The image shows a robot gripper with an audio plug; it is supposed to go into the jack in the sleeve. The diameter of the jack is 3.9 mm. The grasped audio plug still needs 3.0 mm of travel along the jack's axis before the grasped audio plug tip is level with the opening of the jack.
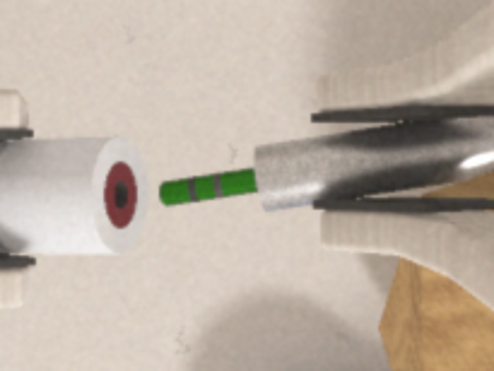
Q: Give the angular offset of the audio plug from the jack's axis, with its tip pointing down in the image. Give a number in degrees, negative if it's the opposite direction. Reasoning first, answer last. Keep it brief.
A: Tip at (161, 194)
30 mm back along its center line: (378, 160)
If it were straight, that would be at (372, 191)
The difference has a component of 31.8 px up in the image
At about 7.63 px/mm, that's 31.8 / 7.63 = 4.2 mm
Its tail end leans asin(4.2 / 30) = 8° that way, so its tip points down in the image
=> 8
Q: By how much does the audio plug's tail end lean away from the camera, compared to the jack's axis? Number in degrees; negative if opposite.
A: 12
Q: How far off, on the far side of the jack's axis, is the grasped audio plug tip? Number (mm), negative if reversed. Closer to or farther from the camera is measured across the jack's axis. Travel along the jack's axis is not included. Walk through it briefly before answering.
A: Tip at (161, 194), jack at (120, 194)
Gap along the axis ≈ 3.0 mm
Pushed straight in, it lands at (141, 194)
Its miss has a component of 20.4 px farther from the camera
Scale that way ≈ 3.59 px/mm
Offset = 20.4 / 3.59 = 5.7 mm
=> 5.7
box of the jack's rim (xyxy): [113, 180, 127, 209]
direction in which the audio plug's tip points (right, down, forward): [-0.98, 0.16, 0.09]
